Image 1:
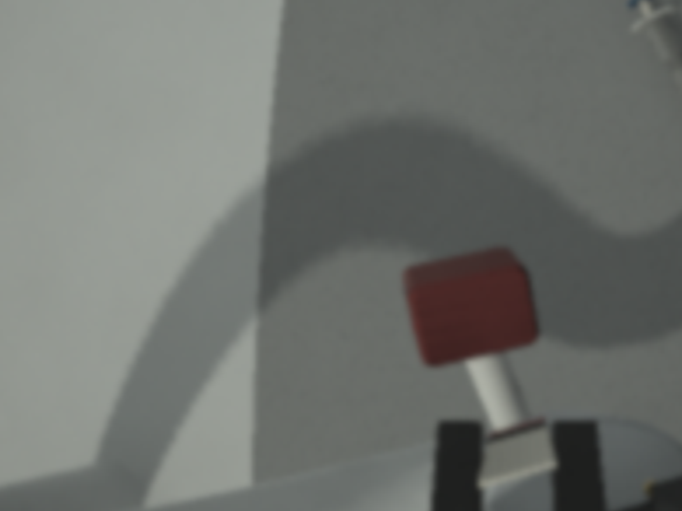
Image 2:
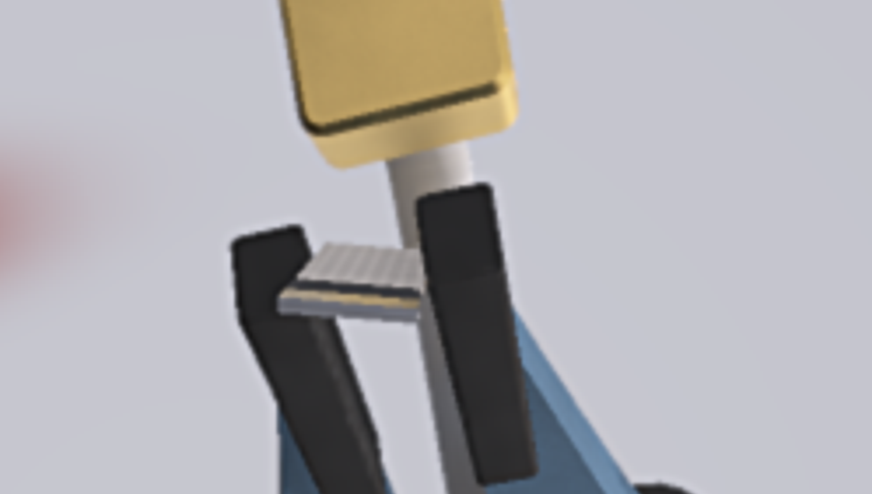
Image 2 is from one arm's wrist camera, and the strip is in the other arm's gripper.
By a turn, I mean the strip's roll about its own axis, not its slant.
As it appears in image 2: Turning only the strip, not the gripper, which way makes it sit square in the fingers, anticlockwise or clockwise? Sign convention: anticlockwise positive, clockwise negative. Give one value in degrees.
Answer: 17

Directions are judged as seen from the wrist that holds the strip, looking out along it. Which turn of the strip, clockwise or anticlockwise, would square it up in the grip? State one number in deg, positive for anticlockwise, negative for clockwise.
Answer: -17
